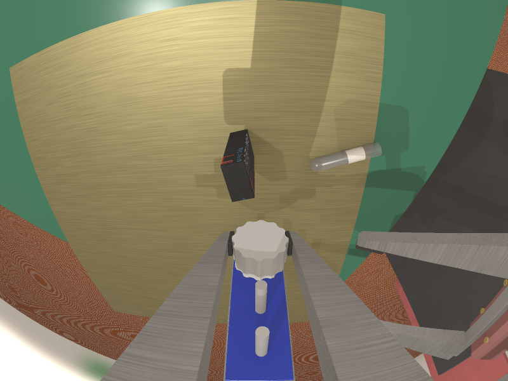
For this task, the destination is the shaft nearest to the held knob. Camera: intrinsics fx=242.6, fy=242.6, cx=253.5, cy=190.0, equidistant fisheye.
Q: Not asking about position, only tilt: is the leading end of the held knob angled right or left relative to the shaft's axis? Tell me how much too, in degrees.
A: 0°

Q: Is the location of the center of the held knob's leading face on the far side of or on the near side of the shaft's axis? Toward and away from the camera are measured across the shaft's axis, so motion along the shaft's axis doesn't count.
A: near side
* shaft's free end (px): (261, 284)
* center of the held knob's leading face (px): (259, 259)
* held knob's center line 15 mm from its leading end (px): (260, 241)
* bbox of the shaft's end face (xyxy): [255, 280, 267, 289]
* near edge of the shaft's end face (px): (261, 289)
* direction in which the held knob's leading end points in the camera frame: [0.00, 0.82, 0.57]
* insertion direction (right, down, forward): [0.00, 0.86, 0.52]
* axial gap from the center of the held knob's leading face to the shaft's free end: 27.7 mm
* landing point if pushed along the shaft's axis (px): (259, 286)
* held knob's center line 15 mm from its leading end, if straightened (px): (260, 240)
